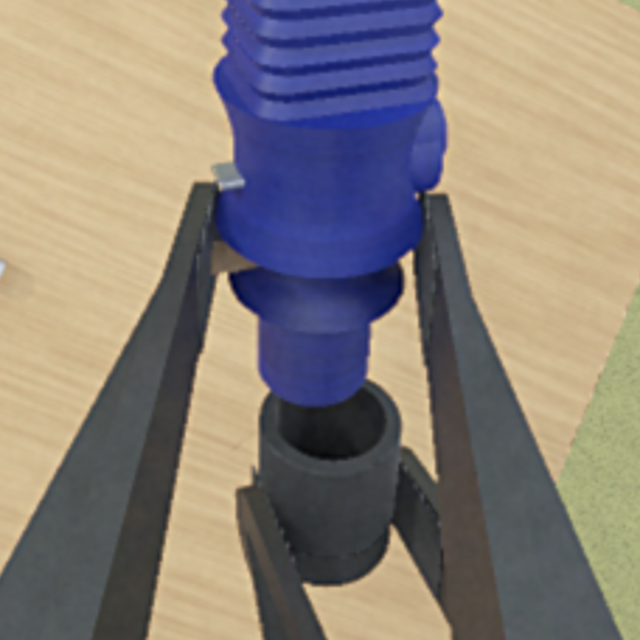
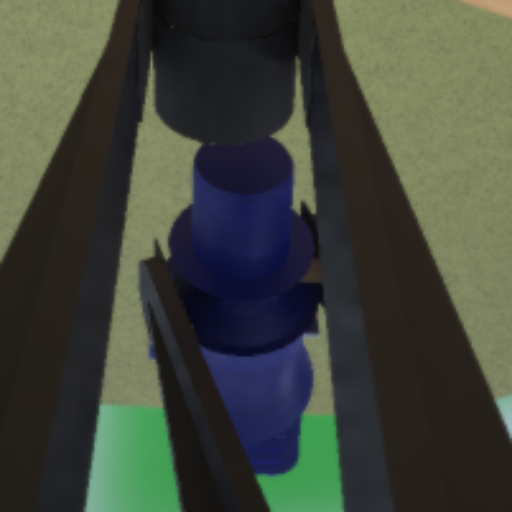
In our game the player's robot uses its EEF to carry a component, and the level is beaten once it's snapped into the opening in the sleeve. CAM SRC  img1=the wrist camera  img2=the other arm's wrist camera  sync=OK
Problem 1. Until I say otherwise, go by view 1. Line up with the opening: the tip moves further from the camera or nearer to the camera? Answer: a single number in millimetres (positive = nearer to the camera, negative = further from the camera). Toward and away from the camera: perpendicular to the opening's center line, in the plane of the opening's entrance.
-2

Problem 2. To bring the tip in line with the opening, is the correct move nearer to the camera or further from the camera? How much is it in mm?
2 mm further

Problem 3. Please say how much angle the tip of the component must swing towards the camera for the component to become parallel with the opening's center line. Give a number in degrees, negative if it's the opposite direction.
0

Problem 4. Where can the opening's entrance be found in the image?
(330, 416)

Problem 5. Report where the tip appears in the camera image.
(312, 366)

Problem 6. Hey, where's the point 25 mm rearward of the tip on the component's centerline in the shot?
(317, 245)

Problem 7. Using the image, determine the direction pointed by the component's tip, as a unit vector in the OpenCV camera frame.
[-0.02, 0.88, 0.47]

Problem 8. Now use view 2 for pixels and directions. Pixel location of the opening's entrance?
(223, 101)

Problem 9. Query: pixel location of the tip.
(243, 160)

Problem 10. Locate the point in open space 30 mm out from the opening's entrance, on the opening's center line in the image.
(220, 229)

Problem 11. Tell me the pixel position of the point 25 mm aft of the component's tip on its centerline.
(240, 262)

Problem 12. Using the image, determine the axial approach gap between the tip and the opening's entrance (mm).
13

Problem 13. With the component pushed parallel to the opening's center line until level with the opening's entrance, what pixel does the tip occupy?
(245, 102)

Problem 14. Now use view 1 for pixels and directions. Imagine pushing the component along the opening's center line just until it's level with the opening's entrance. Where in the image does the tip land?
(309, 422)
